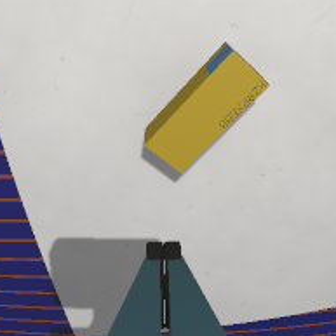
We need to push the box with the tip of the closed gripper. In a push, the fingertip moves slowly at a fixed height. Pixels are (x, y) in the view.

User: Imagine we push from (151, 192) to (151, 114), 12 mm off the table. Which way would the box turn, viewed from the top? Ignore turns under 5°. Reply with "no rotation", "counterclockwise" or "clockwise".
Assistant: clockwise
